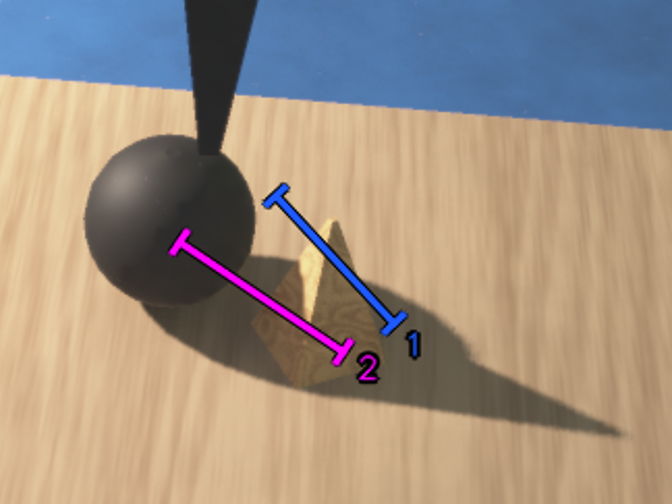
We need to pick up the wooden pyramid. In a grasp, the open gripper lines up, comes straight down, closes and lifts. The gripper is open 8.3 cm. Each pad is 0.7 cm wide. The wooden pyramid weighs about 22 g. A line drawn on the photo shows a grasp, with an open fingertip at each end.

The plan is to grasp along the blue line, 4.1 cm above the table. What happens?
It's held firmly, and lifts cleanly.
